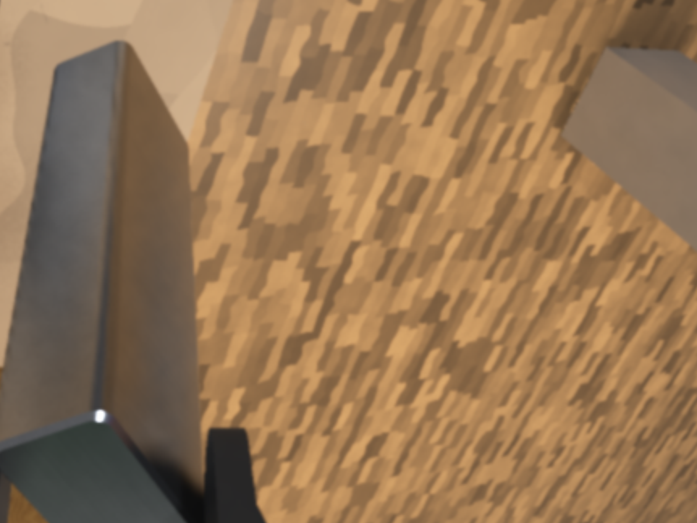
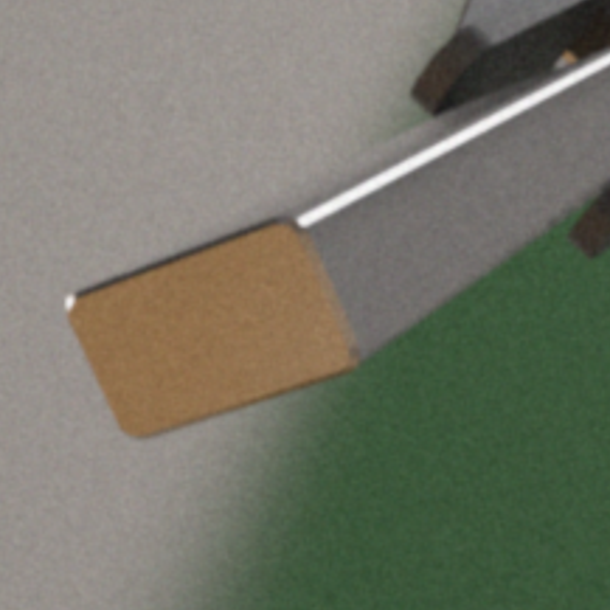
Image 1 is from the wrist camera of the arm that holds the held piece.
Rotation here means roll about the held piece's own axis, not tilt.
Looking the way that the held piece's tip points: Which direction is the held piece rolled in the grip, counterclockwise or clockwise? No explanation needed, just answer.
counterclockwise

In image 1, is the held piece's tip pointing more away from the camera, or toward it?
away

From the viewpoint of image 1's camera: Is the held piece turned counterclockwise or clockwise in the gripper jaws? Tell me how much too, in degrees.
28° counterclockwise

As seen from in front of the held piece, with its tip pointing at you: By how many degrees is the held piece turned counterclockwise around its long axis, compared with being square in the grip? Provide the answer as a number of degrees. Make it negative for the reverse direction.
-28

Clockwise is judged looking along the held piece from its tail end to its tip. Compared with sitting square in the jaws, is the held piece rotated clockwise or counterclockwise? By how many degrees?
28° counterclockwise
